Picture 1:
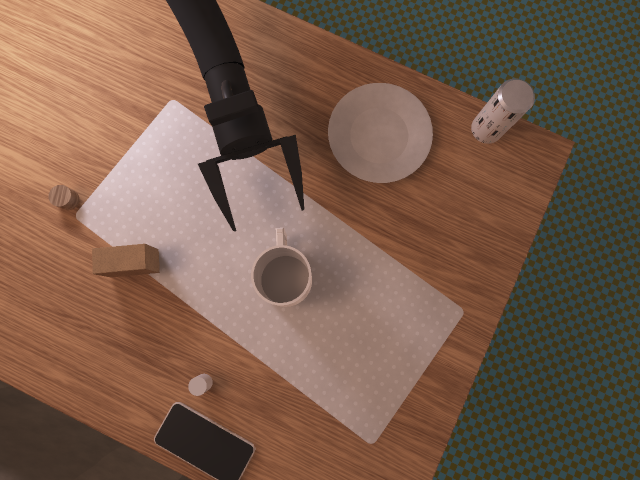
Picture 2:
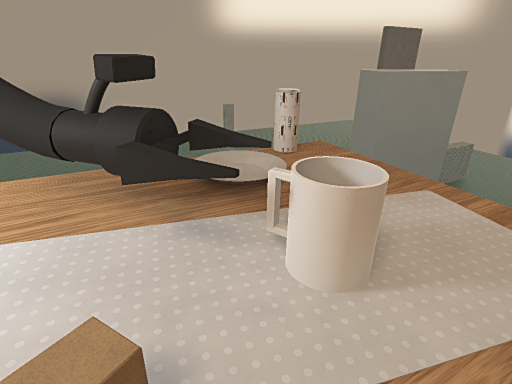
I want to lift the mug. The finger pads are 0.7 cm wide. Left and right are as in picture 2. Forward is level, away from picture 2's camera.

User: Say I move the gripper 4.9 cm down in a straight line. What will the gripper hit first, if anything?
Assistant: Nothing
